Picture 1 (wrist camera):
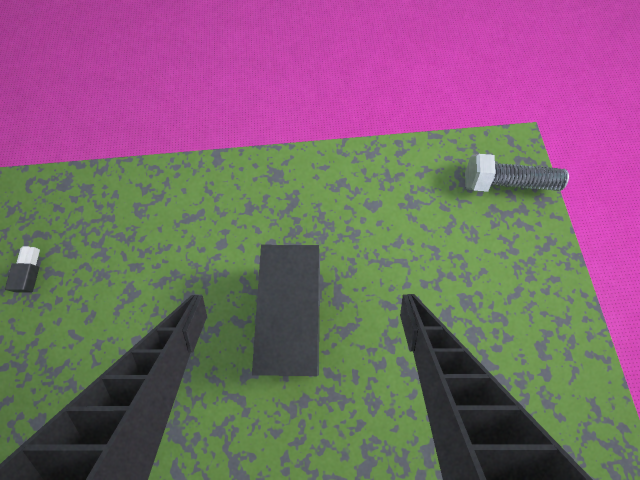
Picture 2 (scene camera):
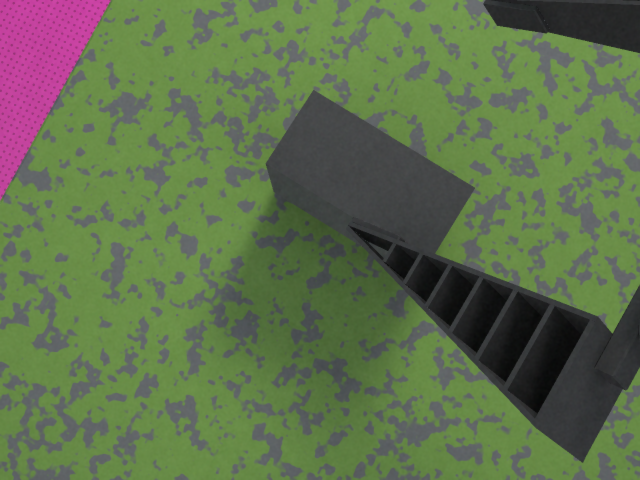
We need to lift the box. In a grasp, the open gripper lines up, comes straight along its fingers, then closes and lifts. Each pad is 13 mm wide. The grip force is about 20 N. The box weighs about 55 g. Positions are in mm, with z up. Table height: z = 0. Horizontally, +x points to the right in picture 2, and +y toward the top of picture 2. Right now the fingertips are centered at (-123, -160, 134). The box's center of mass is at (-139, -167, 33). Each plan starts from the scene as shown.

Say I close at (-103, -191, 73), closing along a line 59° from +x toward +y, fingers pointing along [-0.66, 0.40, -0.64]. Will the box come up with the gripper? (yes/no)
no

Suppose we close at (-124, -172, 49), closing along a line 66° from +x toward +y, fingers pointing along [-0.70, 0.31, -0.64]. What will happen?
It's held firmly, and lifts cleanly.

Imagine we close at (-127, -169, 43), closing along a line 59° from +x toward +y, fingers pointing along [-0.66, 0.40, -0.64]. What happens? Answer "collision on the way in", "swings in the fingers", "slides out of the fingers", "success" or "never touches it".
success

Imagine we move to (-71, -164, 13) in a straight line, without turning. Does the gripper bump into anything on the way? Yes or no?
Yes

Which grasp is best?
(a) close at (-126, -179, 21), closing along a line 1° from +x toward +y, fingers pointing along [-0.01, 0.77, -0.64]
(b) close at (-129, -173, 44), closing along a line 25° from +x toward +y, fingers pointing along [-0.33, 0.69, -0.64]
(b)

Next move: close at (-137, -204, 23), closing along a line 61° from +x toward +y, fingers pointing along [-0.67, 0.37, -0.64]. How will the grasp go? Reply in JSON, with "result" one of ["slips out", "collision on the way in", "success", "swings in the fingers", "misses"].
{"result": "collision on the way in"}

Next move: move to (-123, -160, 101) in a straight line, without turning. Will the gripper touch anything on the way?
No

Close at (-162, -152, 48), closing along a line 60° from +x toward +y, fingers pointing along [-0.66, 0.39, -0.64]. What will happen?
It's held firmly, and lifts cleanly.

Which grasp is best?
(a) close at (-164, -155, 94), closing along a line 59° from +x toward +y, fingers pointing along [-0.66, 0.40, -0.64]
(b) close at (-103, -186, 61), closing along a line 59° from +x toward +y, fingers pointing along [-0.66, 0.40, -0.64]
(b)

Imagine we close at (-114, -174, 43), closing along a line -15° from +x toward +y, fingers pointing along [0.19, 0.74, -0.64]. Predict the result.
A finger hits the box on the way in.

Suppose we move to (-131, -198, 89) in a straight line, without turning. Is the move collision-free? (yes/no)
yes

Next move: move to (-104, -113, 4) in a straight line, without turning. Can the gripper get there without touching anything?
No
